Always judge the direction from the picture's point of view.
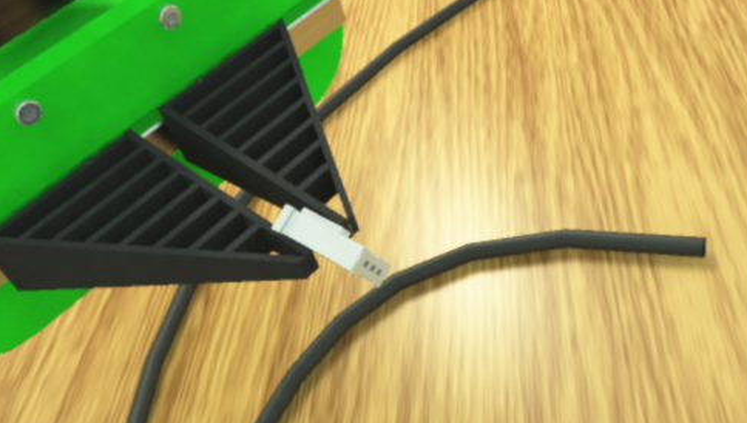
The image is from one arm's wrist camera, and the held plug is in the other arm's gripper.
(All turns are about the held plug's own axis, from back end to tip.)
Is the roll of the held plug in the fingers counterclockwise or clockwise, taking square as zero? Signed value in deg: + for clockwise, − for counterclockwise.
-23.9

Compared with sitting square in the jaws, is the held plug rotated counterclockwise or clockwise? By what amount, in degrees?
counterclockwise, 23.9 deg
